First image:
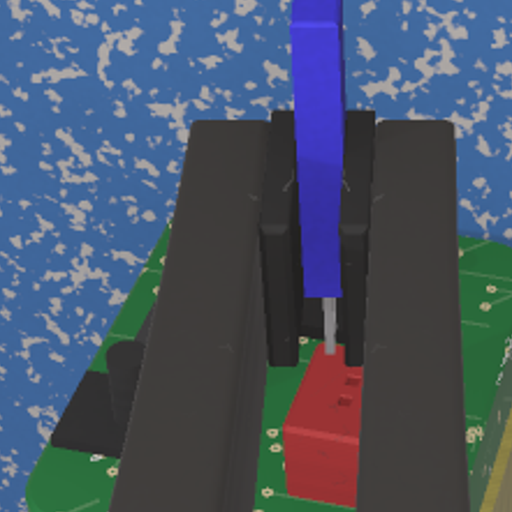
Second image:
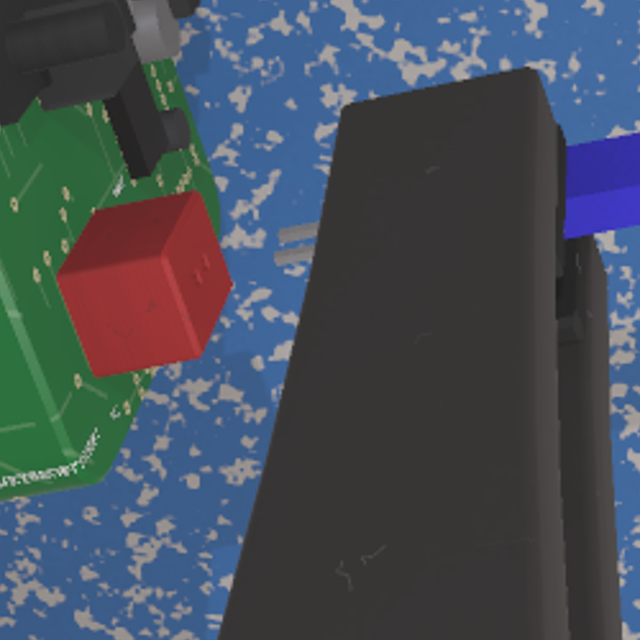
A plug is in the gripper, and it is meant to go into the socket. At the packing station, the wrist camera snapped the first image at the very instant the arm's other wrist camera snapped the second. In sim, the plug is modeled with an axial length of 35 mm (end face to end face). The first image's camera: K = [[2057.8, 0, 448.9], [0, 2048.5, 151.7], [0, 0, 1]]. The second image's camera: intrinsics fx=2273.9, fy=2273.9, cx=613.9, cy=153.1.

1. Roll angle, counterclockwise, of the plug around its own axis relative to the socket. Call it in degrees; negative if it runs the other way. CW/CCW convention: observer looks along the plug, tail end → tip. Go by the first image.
+14

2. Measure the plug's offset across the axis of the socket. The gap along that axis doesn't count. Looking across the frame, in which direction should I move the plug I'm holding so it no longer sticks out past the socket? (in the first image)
To the right.

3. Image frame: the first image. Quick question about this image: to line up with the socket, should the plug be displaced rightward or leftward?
It should be displaced rightward.
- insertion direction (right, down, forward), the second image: [-0.97, 0.19, 0.15]
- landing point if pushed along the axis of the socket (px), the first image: (333, 394)
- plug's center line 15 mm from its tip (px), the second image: (474, 209)
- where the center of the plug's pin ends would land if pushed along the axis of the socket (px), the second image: (194, 264)
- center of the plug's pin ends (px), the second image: (278, 247)
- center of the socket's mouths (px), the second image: (201, 271)
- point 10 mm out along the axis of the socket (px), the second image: (329, 246)
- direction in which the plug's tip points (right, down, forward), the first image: [0.00, 0.78, 0.62]
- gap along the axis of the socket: 6.5 mm
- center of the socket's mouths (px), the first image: (348, 390)
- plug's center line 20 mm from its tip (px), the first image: (322, 155)
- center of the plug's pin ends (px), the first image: (331, 340)

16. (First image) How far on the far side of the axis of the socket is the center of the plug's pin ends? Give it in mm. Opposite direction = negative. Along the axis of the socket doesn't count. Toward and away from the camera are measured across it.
-0.4

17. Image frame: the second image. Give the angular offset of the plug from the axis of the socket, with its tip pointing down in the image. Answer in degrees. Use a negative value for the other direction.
0
